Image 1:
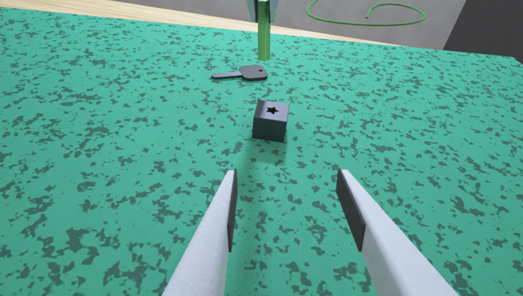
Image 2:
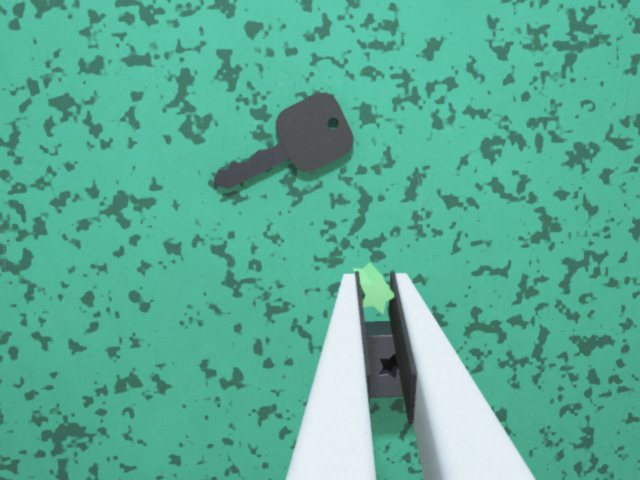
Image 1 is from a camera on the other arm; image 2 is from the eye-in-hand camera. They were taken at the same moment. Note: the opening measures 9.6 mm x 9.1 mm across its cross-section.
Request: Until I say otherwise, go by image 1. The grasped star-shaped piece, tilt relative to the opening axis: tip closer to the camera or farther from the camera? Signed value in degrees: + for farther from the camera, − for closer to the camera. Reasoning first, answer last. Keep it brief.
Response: Tip at (263, 59)
30 mm back along its center line: (263, 17)
If it were straight, that would be at (267, 19)
The difference has a component of 1.4 px farther from the camera
At about 0.52 px/mm, that's 1.4 / 0.52 = 2.7 mm
Its back end leans asin(2.7 / 30) = 5° that way, so its tip points closer to the camera
Final answer: -5
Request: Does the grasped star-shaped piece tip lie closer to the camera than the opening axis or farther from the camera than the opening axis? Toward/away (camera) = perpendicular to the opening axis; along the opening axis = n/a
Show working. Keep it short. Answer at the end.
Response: Image 1: tip at (263, 59), opening at (272, 110)
Image 2: tip at (365, 277), opening at (391, 366)
Let g be the gap along the axis, d the offset away from image 1's camera, and s the offset to the right in image 1
s ≈ -10.2 mm
In image 1 it looks 36.7 mm out along the axis: 0.83 g + 0.56 d + 0.01 s = 36.7
In image 2 it looks -27.1 mm out along the axis: 0.38 g - 0.83 d + 0.41 s = -27.1
Solving: g = 19.6 mm, d = 36.6 mm
Final answer: farther
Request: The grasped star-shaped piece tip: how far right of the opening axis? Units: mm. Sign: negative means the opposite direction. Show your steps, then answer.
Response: Tip at (263, 59), opening at (272, 110)
Gap along the axis ≈ 19.6 mm
Pushed straight in, it lands at (261, 82)
Its miss has a component of 13.6 px left
Scale that way ≈ 1.33 px/mm
Offset = 13.6 / 1.33 = 10.2 mm
Final answer: -10.2
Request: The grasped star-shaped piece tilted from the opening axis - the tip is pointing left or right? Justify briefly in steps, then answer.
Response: Tip at (263, 59)
30 mm back along its center line: (263, 17)
If it were straight, that would be at (267, 19)
The difference has a component of 3.8 px left
At about 1.44 px/mm, that's 3.8 / 1.44 = 2.6 mm
Its back end leans asin(2.6 / 30) = 5° that way, so its tip points right
Final answer: right
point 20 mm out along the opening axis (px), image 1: (275, 85)
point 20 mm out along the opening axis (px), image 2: (404, 388)
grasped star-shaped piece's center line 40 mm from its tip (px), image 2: (376, 294)
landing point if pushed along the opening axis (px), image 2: (355, 266)
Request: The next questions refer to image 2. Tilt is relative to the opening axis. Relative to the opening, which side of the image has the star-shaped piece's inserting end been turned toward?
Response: Right
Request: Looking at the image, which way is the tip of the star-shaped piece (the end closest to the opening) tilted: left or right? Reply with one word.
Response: right
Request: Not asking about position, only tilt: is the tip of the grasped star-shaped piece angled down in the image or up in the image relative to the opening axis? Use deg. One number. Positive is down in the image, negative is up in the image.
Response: 5
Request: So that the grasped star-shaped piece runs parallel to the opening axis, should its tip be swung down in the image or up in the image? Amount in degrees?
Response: up, 5 degrees
